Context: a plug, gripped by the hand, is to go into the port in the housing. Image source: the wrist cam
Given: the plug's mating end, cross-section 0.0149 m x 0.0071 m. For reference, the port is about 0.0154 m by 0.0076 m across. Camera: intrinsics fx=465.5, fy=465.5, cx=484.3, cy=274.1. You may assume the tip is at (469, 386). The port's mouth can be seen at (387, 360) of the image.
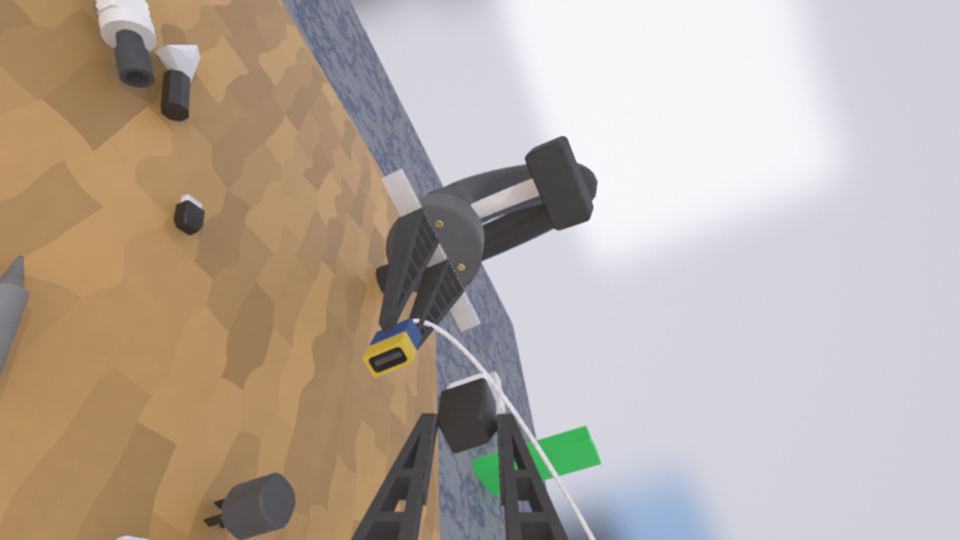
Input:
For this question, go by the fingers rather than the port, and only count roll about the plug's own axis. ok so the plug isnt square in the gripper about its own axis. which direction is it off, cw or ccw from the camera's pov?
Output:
ccw

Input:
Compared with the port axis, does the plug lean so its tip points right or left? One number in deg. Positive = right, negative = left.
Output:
-1.2

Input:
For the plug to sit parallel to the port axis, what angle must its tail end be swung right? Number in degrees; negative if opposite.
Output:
-1.2

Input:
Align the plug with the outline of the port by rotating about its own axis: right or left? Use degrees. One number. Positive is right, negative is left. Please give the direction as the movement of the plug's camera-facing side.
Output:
-3.7

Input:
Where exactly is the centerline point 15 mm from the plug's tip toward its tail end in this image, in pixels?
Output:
(467, 409)

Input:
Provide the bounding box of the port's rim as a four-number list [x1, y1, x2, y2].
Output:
[366, 345, 409, 374]

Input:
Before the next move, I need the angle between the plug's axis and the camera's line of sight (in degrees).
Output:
31.6

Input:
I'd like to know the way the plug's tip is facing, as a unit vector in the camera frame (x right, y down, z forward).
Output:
[0.00, -0.31, 0.95]

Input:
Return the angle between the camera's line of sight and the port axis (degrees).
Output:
32.8

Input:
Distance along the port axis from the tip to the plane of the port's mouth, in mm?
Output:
13.7 mm

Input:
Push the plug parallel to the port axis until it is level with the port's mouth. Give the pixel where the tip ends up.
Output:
(471, 366)

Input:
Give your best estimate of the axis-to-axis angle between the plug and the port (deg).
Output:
2.5
